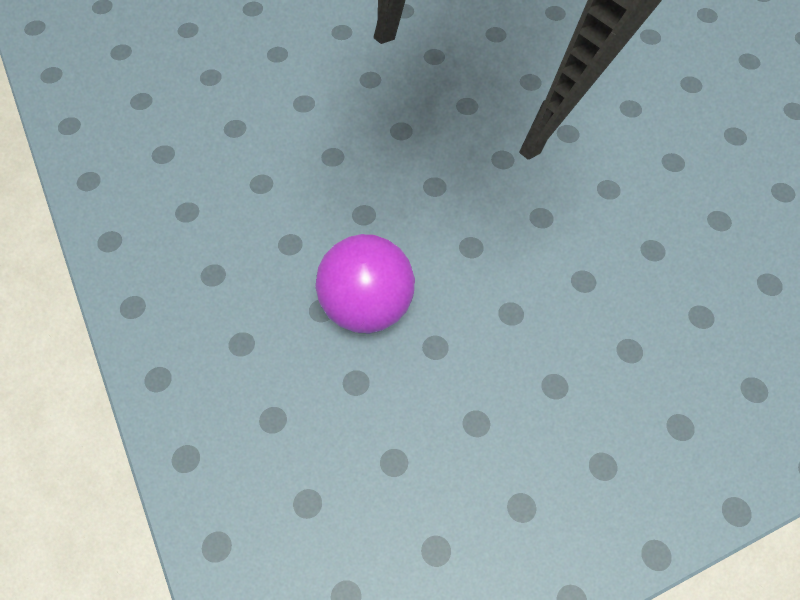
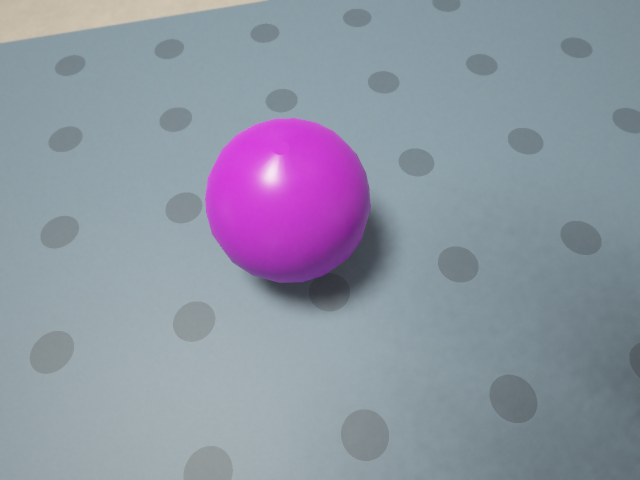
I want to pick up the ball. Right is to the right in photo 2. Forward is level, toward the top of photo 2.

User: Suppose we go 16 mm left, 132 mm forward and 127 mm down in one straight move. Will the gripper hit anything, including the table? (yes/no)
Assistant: no
